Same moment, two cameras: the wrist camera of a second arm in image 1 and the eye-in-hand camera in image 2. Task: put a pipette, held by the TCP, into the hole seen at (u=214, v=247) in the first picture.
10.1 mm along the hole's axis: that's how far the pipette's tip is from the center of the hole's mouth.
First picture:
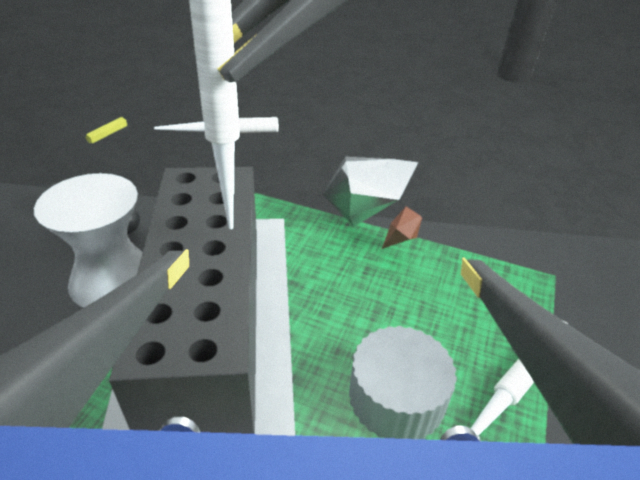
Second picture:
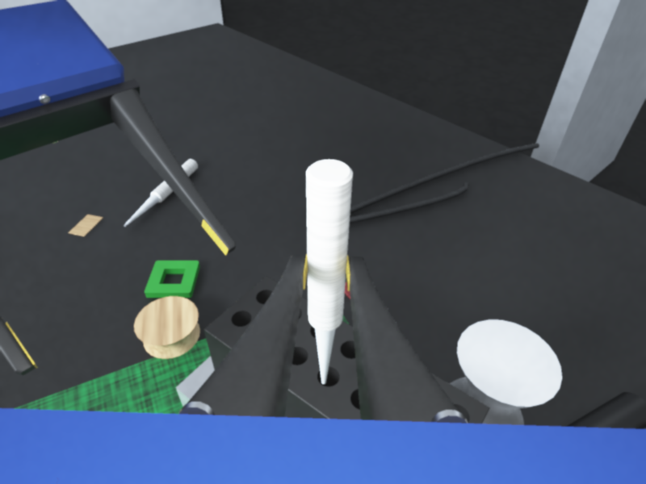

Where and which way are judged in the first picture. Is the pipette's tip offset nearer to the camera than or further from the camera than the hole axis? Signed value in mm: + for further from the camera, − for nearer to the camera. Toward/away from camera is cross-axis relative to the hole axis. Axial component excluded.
+2

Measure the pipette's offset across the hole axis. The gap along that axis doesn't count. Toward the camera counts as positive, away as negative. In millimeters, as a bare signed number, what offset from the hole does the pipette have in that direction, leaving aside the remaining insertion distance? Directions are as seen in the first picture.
-2

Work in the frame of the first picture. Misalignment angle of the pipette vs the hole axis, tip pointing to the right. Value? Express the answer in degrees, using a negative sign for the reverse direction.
-1
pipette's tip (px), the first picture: (230, 227)
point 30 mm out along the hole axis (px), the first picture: (207, 200)
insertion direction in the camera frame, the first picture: [-0.04, 0.75, 0.66]
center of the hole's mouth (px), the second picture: (328, 376)
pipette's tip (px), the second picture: (323, 382)
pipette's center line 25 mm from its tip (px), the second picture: (324, 353)
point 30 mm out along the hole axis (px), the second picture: (329, 343)
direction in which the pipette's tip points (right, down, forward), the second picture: [-0.01, 0.74, 0.68]
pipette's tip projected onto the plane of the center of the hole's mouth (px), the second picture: (323, 392)
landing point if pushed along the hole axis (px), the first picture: (232, 242)

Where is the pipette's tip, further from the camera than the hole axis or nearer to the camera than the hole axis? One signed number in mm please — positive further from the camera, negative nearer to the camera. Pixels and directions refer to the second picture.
-9

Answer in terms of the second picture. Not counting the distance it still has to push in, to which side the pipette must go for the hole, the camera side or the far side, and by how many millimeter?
To the far side, 9 mm.
